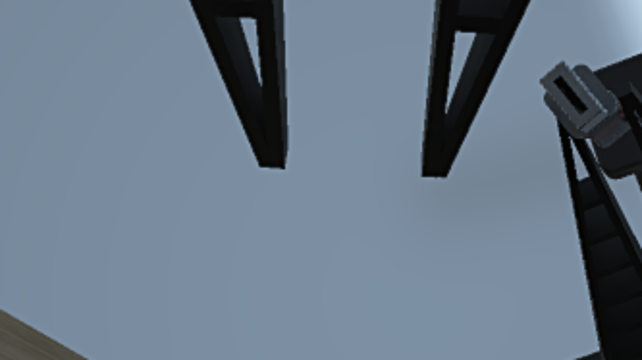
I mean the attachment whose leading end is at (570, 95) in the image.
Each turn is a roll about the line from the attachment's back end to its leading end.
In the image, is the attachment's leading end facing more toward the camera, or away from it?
Toward

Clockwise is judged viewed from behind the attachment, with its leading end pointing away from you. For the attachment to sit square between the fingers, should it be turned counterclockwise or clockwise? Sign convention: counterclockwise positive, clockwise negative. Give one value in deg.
17
